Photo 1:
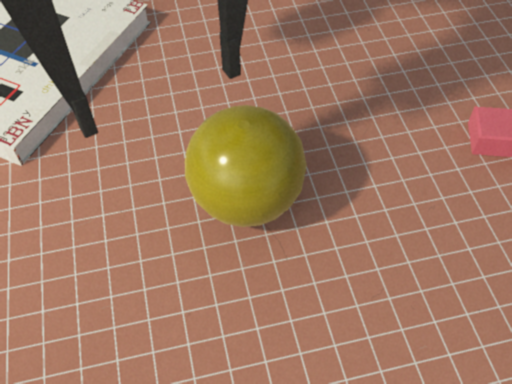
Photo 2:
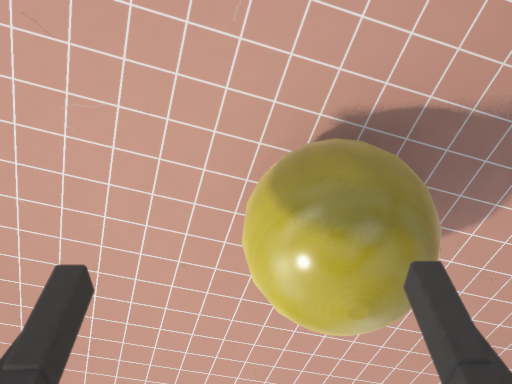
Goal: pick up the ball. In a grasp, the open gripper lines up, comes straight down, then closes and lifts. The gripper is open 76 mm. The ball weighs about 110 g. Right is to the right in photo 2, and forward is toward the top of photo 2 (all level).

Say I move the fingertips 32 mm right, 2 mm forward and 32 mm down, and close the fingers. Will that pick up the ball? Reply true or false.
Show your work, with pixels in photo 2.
Open fingertips: (228, 191) and (478, 189)
Their height above the table: 50 mm
Way in: clear.
The fingers overlap it by 8 mm from their tips.
They meet a corner or a slope.
That's too steep for friction to hold.
Answer: false

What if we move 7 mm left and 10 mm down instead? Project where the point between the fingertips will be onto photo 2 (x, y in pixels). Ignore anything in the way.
(224, 247)

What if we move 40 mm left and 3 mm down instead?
(87, 270)

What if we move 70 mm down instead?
(248, 137)

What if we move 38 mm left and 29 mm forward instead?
(58, 176)

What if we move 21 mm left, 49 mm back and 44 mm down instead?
(196, 278)

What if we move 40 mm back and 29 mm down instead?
(250, 293)
